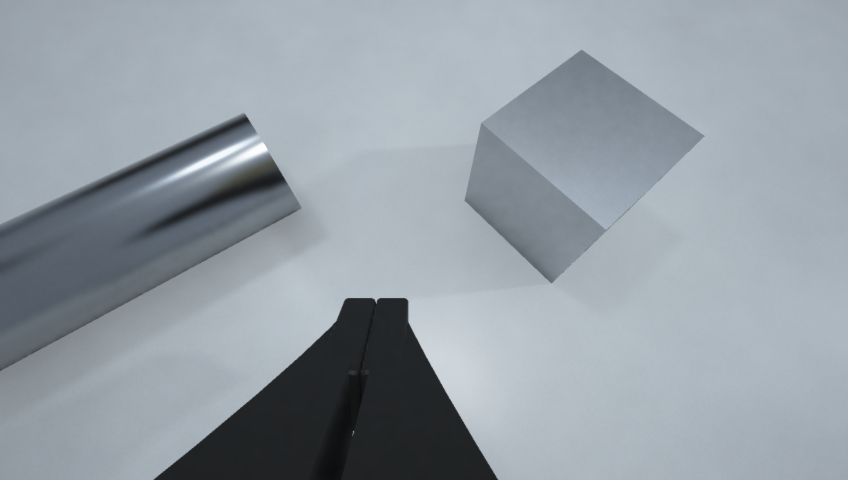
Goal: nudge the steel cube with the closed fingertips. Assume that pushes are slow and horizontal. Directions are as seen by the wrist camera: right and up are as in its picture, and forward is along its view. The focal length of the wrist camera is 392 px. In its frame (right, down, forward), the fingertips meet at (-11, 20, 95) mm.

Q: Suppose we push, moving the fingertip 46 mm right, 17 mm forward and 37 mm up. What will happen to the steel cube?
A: It slides along with almost no turn.

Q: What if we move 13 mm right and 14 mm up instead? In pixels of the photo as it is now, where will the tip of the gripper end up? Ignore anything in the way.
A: (432, 263)

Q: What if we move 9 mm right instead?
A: (413, 320)

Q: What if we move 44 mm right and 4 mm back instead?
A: (567, 324)
